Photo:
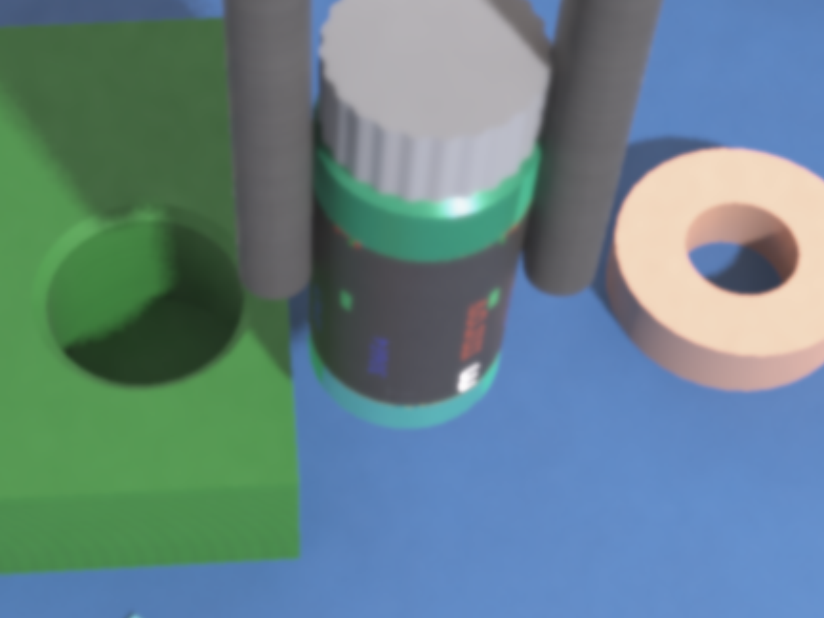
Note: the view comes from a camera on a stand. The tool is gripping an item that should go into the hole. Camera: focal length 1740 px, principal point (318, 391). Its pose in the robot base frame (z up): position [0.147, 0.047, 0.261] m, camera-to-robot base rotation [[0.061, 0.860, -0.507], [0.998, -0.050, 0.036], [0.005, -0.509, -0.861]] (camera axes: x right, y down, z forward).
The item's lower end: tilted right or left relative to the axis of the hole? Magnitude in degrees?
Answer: 0°
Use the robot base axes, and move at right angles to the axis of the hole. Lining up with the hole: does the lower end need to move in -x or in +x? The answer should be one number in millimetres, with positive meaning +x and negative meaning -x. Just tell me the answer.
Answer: -19.2
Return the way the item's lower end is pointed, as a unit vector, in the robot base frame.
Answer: [-0.01, -0.01, -1.00]
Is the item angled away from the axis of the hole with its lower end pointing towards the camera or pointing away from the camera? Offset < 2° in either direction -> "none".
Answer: none
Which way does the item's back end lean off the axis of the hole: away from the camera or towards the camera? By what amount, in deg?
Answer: towards, 1°
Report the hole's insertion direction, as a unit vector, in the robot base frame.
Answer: [0.00, 0.00, -1.00]
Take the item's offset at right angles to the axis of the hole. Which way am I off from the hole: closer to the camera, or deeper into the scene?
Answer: Closer to the camera.
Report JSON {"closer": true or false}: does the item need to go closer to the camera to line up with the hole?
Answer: {"closer": false}
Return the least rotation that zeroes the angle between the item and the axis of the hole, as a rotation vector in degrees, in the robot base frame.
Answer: [0, -1, 0]
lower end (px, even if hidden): (403, 351)
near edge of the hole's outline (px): (143, 378)
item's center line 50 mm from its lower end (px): (425, 147)
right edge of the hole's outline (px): (243, 290)
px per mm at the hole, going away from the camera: 5.2
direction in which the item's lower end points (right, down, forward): [-0.01, 0.50, 0.87]
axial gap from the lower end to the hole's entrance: 9.3 mm
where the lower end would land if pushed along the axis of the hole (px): (400, 383)
